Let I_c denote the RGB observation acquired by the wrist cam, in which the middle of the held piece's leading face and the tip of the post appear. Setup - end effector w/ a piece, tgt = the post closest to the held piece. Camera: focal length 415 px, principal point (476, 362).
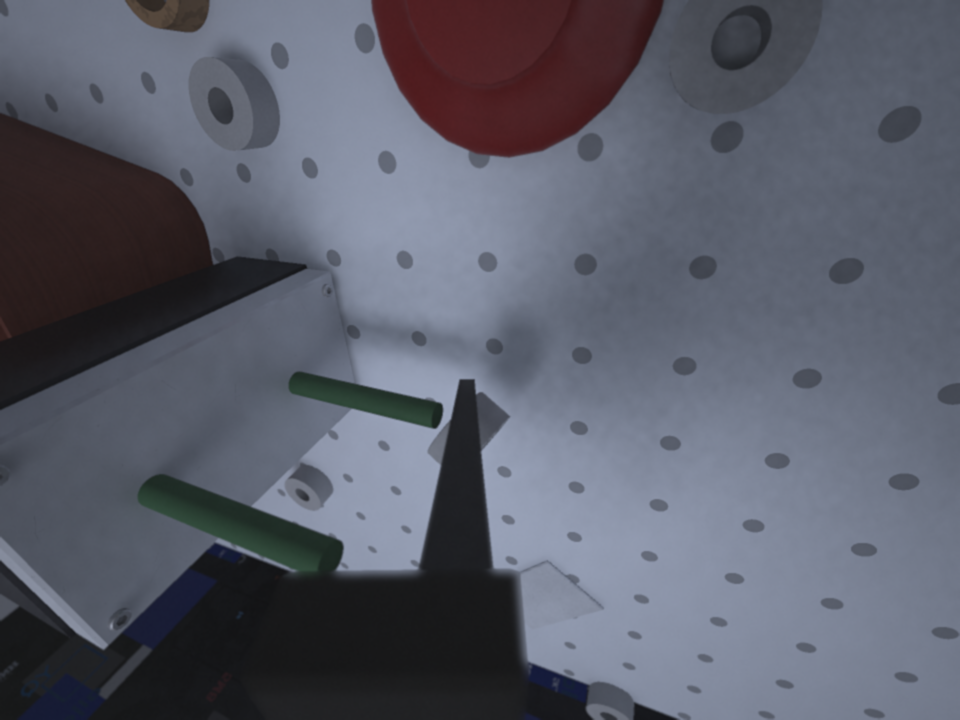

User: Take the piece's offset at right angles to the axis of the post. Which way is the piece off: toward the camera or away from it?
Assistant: Toward the camera, 4.2 mm.

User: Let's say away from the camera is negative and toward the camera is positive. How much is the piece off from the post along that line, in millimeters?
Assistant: +4.2 mm

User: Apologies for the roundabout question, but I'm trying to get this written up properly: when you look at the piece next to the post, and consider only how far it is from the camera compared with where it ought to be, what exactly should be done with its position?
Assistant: Move it farther from the camera

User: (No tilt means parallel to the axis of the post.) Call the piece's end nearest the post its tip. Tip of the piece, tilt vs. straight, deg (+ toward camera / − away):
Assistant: 12.2°

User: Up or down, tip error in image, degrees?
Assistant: Up 28.5°

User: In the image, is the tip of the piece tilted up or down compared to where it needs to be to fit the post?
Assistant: up
